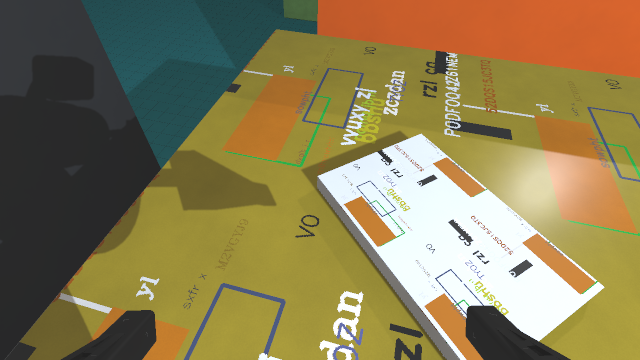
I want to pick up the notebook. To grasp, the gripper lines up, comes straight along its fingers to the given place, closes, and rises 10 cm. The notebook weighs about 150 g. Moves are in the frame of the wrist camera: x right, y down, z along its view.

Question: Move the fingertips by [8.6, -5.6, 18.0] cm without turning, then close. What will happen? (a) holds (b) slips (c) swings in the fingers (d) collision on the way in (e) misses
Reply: d
